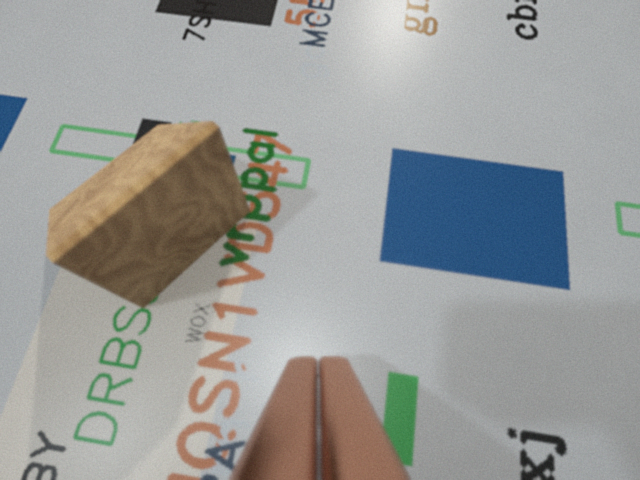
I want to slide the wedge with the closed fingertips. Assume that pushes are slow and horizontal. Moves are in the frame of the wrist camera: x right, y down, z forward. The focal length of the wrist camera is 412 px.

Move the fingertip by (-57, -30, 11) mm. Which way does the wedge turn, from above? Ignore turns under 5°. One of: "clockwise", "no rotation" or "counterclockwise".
clockwise

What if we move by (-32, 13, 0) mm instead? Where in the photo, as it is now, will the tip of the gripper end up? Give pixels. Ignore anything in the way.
(164, 430)

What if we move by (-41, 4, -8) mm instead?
(103, 398)

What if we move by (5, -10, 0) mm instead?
(341, 319)
